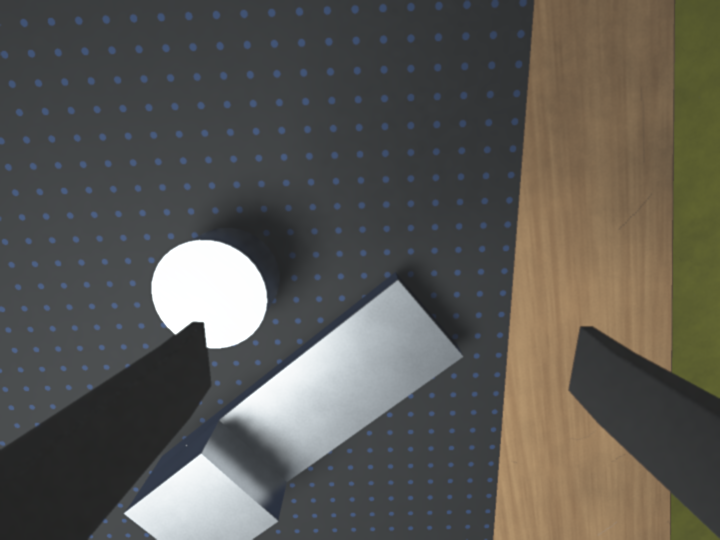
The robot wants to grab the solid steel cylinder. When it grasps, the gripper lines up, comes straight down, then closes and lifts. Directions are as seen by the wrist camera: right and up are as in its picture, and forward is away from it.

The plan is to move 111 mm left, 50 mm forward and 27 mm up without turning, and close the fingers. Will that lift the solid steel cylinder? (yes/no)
no
